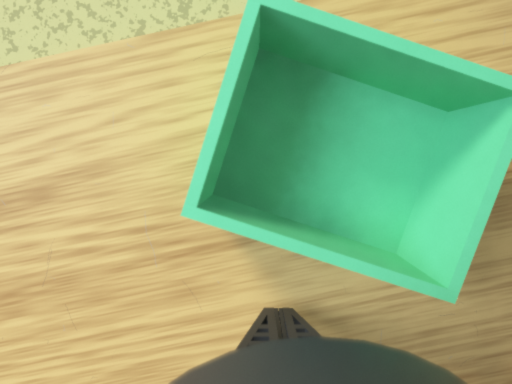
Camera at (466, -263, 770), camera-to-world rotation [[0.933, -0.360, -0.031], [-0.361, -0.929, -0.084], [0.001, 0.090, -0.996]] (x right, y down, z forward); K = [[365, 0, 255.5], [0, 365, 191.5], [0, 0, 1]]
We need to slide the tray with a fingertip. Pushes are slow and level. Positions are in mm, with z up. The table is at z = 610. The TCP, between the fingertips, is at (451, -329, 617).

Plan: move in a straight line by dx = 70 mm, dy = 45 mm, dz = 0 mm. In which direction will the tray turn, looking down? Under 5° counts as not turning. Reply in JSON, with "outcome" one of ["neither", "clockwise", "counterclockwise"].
{"outcome": "counterclockwise"}

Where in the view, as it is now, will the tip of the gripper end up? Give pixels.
(397, 160)
